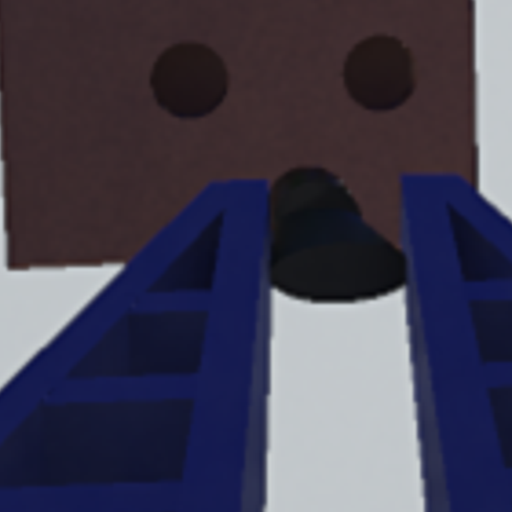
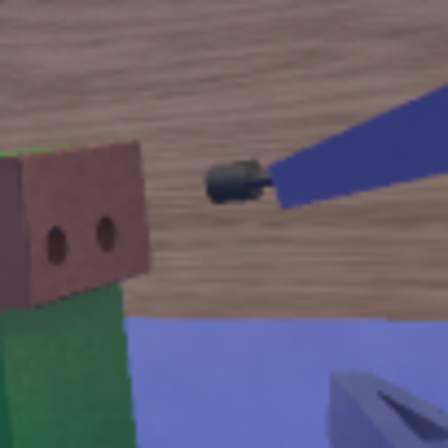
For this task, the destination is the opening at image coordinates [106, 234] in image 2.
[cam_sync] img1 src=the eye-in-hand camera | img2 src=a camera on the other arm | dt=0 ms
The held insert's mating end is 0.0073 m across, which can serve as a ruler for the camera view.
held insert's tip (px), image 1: (307, 207)
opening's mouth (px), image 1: (189, 80)
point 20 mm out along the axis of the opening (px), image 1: (193, 96)
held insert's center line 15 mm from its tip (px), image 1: (326, 242)
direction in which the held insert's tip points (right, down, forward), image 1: [-0.16, -0.15, 0.98]
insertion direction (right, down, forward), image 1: [-0.14, -0.10, 0.98]
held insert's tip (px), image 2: (213, 184)
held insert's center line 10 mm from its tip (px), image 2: (264, 178)
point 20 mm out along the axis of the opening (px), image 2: (196, 229)
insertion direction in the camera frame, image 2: [-0.86, -0.01, 0.51]
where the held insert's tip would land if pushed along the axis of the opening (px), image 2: (78, 194)
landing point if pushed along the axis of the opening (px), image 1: (285, 168)
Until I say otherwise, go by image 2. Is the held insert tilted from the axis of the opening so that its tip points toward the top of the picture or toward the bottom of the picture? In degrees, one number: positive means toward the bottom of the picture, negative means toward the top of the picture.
2
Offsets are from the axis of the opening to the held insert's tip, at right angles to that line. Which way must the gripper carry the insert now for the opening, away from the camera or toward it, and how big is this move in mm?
Away from the camera, 9.6 mm.
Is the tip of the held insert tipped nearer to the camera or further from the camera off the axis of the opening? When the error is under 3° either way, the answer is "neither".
neither
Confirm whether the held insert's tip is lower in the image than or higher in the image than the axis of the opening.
higher
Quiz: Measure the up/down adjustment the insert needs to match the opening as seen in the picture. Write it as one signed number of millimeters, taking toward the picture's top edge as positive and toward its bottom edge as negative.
-8.2 mm
